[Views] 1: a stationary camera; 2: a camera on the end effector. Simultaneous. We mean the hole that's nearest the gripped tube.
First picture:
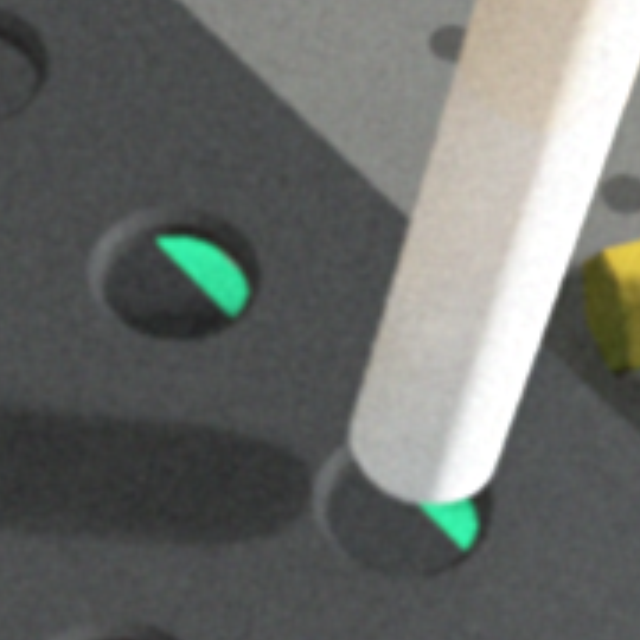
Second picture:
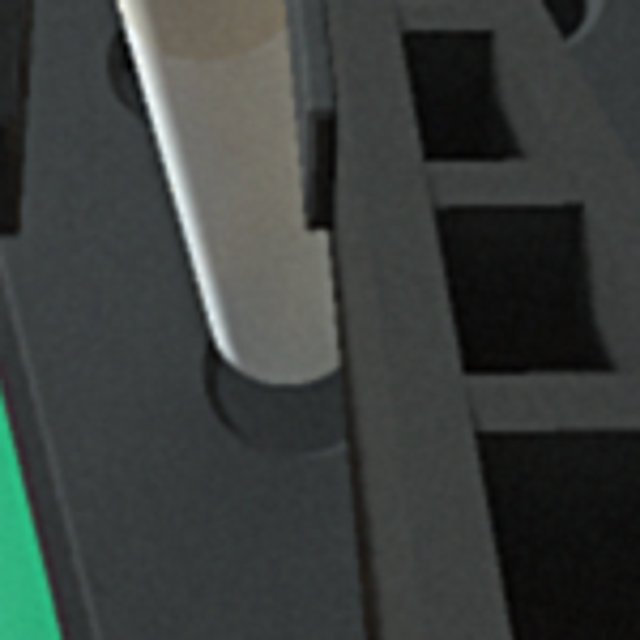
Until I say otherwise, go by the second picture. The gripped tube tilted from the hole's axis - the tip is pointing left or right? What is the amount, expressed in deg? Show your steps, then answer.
Tip at [291, 318]
30 mm back along its center line: [241, 108]
If it were straight, that would be at [304, 101]
The difference has a component of 61.8 px left
At about 14.49 px/mm, that's 61.8 / 14.49 = 4.3 mm
Its top leans asin(4.3 / 30) = 8° that way, so its tip points right
Answer: right, 8 deg
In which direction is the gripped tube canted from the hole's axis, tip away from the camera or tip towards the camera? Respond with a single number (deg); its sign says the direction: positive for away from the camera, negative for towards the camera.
1
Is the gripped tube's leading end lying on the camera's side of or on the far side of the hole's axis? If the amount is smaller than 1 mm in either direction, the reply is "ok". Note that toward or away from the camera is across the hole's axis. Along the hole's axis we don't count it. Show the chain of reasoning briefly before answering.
The second picture: tip at [291, 318], hole at [297, 370]
The first picture: tip at [419, 451], hole at [402, 502]
Let g be the gap along the axis, d the offset away from the second picture's camera, and s the offset to the right in the second picture
s ≈ -0.8 mm
In the second picture it looks 3.9 mm out along the axis: 0.47 g + 0.88 d = 3.9
In the first picture it looks 4.4 mm out along the axis: 0.55 g - 0.75 d - 0.37 s = 4.4
Solving: g = 7.8 mm, d = 0.3 mm
Answer: ok
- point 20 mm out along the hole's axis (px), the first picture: [420, 365]
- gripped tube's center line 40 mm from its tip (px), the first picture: [527, 119]
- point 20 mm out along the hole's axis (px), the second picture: [306, 240]
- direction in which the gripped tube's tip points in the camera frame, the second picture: [0.14, 0.67, 0.73]
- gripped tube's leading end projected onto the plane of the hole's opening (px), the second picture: [288, 366]
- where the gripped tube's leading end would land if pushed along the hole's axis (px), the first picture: [412, 502]
